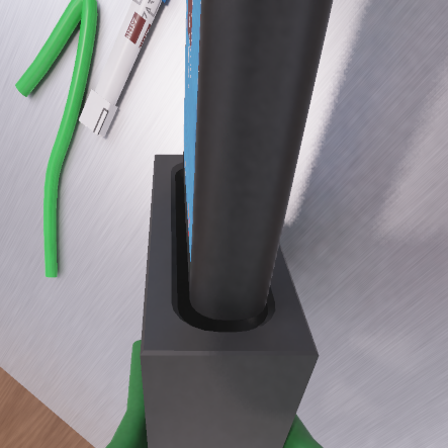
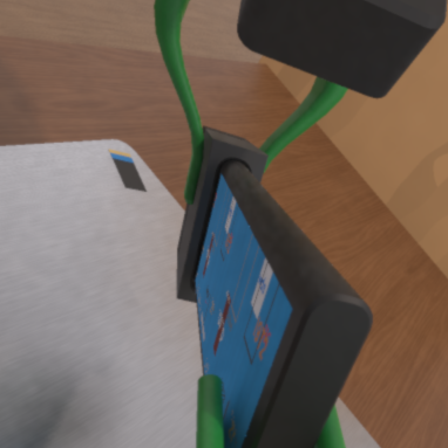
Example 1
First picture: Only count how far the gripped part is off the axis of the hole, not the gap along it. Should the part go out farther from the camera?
Yes
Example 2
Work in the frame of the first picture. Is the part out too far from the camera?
No
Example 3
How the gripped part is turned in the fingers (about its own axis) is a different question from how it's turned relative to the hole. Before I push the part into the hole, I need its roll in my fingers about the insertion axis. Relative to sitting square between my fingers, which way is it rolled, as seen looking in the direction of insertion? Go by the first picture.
Clockwise
